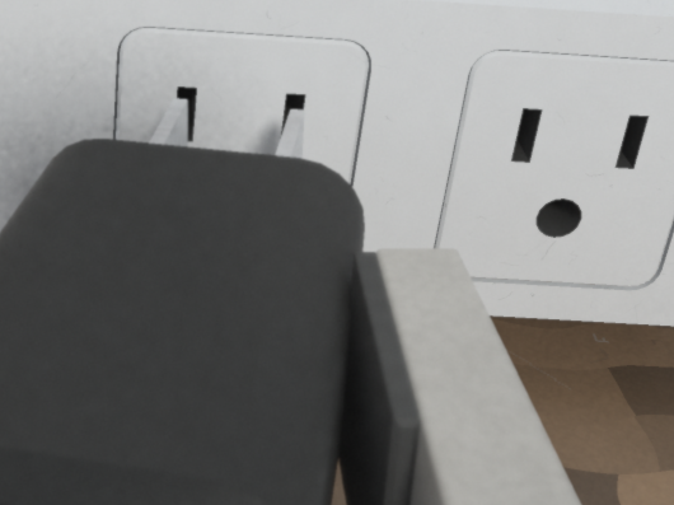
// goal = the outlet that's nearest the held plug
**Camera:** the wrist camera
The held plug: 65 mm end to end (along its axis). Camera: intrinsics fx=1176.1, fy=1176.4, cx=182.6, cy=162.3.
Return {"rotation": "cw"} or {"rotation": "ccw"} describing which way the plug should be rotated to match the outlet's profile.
{"rotation": "cw"}
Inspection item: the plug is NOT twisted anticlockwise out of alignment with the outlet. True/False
False
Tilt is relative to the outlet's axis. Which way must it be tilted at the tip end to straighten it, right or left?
left
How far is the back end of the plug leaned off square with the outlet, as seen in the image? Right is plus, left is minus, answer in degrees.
-12°
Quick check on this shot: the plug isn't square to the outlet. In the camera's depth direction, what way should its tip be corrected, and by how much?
Toward the camera, 3°
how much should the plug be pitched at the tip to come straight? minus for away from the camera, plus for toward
+3°
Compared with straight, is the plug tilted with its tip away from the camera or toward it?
It's tilted with its tip away from the camera.
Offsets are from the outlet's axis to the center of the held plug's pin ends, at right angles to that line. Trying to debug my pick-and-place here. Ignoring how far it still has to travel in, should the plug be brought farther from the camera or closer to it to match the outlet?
Farther
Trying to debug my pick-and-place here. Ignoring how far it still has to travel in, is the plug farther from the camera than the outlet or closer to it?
Closer
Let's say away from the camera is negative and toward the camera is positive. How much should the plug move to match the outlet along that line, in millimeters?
-3.8 mm
